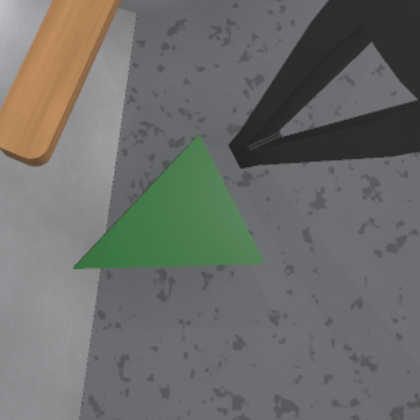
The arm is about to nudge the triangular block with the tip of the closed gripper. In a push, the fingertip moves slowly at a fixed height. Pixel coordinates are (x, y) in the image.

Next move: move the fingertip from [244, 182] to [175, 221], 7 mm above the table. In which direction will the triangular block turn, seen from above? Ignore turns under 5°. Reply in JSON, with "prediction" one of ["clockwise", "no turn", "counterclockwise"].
{"prediction": "no turn"}
